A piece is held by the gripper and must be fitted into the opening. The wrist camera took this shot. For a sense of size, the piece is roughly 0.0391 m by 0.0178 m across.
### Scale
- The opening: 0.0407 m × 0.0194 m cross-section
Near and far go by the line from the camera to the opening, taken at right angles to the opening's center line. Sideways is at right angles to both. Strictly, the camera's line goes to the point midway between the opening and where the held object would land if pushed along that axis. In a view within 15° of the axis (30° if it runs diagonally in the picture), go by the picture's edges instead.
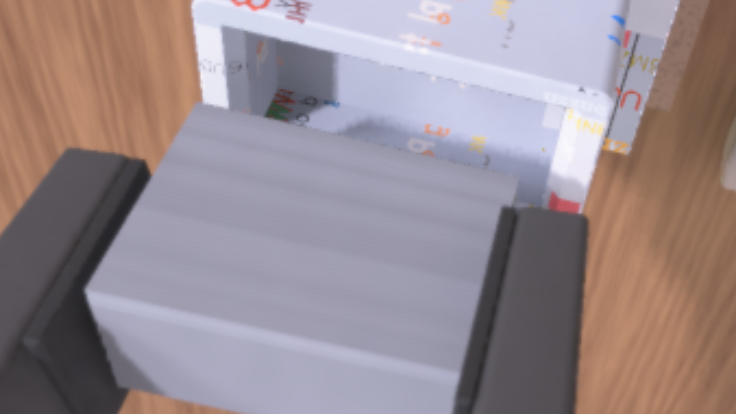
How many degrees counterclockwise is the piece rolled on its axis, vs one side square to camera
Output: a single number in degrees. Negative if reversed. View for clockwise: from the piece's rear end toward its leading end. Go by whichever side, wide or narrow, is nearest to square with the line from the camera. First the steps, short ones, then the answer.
Across its leading end, its midline runs from x=214, y=149 to x=504, y=216
Square to the camera, that would run from x=215, y=126 to x=496, y=236
So it's rolled about 13° counterclockwise
Answer: 13

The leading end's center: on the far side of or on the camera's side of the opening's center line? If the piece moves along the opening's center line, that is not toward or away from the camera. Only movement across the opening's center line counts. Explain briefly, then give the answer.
Leading end at x=360, y=183, opening at x=398, y=135
Gap along the axis ≈ 7.9 mm
Pushed straight in, it lands at x=377, y=140
Its miss has a component of 12.4 px away from the camera
Scale that way ≈ 5.18 px/mm
Offset = 12.4 / 5.18 = 2.4 mm
Answer: far side

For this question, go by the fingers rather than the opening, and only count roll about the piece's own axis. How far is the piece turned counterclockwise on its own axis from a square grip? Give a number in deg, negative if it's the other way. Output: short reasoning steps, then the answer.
Across its leading end, its midline runs from x=214, y=149 to x=504, y=216
Square in the fingers, that would run from x=217, y=163 to x=505, y=203
So it's rolled about 8° clockwise
Answer: -8

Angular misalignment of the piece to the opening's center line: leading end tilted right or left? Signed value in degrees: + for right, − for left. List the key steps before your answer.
Leading end at x=360, y=183
30 mm back along its center line: x=280, y=383
If it were straight, that would be at x=283, y=384
The difference has a component of 3.4 px left
At about 9.61 px/mm, that's 3.4 / 9.61 = 0.4 mm
Its rear end leans asin(0.4 / 30) = 1° that way, so its leading end points right
Answer: 1
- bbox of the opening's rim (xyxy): [238, 41, 564, 217]
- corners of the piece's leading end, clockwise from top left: x=208, y=103, x=512, y=174, x=497, y=254, x=220, y=191
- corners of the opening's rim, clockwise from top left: x=238, y=41, x=564, y=119, x=539, y=217, x=247, y=150
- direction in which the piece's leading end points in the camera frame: [0.13, -0.74, 0.66]
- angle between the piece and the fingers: 1 degree
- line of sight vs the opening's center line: 47 degrees
